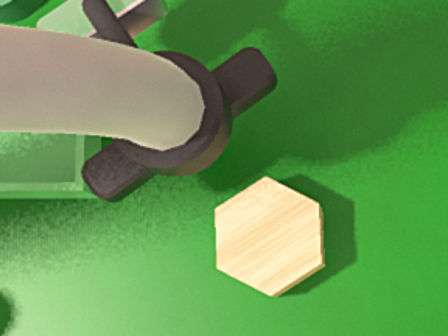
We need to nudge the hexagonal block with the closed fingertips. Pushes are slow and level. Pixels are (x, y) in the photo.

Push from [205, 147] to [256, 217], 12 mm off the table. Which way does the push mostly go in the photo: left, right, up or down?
down

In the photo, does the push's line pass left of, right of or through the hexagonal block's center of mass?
Through it

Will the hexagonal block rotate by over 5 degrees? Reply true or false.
false
